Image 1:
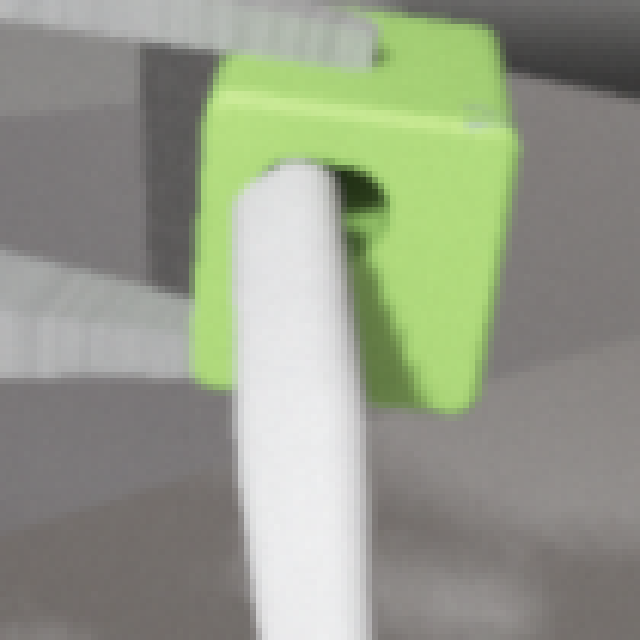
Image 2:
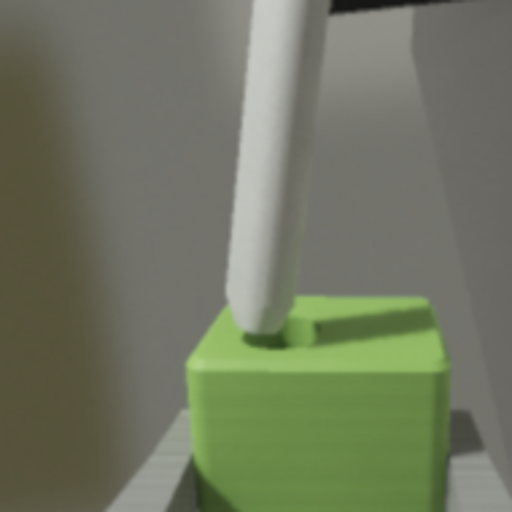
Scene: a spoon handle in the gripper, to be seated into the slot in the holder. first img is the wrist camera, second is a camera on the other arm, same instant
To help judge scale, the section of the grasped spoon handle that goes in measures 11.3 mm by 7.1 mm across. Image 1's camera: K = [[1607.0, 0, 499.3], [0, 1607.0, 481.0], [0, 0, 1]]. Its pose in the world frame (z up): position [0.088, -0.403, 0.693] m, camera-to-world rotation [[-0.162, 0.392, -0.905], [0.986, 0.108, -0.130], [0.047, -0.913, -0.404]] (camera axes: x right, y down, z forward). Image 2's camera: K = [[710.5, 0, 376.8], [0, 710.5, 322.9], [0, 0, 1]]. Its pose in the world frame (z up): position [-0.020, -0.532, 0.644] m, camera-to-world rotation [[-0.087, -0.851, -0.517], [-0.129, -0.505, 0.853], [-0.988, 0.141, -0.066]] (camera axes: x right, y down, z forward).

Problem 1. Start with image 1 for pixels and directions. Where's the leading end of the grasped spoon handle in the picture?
[283, 185]
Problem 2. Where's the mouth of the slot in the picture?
[319, 210]
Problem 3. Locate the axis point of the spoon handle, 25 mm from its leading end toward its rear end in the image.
[294, 321]
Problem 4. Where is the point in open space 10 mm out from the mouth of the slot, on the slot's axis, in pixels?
[315, 247]
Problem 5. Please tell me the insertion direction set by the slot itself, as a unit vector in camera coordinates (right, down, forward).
[-0.06, -0.52, 0.85]
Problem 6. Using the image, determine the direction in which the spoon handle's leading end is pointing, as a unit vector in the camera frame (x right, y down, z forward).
[-0.14, -0.63, 0.77]
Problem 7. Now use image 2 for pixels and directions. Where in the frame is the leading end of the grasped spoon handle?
[256, 328]
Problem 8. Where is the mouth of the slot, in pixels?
[282, 332]
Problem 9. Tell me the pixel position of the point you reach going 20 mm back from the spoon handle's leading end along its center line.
[272, 177]
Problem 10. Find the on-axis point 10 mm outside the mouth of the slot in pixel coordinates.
[279, 262]
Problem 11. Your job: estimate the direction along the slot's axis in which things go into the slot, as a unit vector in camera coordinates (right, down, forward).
[-0.01, 0.95, 0.30]
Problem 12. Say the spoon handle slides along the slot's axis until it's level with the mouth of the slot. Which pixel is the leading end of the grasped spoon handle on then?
[257, 340]
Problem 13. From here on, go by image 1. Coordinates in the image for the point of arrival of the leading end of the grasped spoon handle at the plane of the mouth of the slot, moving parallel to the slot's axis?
[284, 179]
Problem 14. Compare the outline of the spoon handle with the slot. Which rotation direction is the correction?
Clockwise
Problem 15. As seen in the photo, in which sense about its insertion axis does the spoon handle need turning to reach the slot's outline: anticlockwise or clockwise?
clockwise
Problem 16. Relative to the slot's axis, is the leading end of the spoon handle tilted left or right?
left
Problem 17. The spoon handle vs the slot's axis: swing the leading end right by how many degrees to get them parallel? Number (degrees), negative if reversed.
6
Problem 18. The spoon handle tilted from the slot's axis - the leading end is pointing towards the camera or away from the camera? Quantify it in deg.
7 deg towards
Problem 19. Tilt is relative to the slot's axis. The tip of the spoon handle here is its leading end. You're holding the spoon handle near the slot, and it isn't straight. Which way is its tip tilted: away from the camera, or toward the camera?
toward
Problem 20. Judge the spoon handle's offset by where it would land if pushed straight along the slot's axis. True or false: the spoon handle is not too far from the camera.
True
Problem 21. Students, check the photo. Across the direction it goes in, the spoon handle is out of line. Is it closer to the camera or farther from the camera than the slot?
Closer
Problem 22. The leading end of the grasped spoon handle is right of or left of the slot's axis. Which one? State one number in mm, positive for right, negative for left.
-3.9
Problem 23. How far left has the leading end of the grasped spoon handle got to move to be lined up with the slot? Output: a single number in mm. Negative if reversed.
-3.9
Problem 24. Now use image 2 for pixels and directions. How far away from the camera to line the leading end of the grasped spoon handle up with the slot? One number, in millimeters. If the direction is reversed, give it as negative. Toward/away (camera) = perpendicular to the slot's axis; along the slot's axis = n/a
3.3
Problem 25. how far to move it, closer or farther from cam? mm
farther, 3.3 mm
